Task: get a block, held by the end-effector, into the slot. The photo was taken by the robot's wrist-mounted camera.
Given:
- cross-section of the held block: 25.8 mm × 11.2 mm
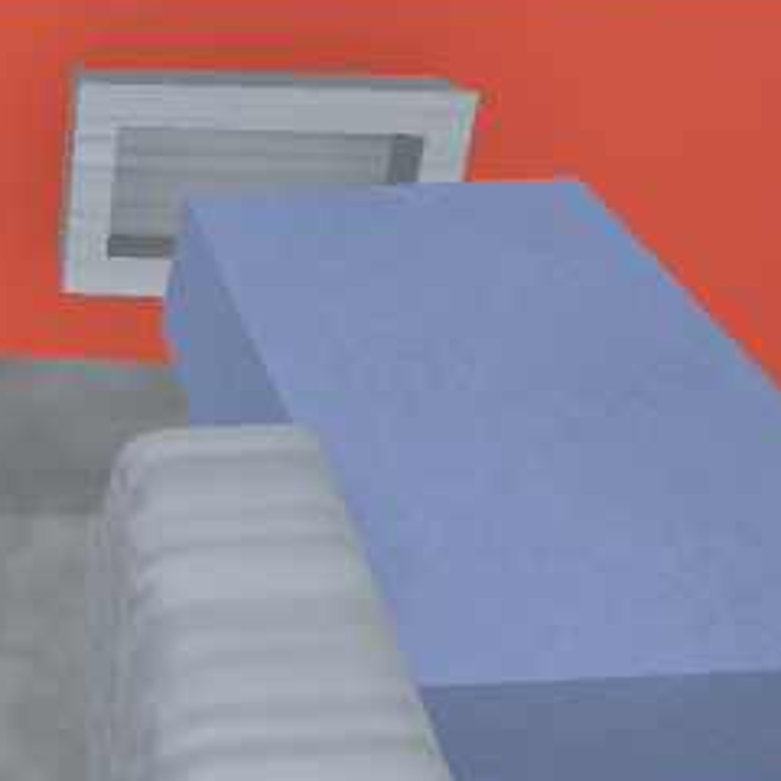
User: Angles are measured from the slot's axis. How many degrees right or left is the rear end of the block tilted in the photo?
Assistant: 8° right.

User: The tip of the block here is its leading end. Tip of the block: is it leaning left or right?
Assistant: Left.

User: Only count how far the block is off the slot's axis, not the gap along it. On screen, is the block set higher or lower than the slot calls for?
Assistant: higher

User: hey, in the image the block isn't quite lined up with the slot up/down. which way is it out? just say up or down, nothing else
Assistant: up

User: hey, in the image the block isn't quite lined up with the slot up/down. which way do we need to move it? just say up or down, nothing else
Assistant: down

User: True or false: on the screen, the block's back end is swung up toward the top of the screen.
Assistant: False
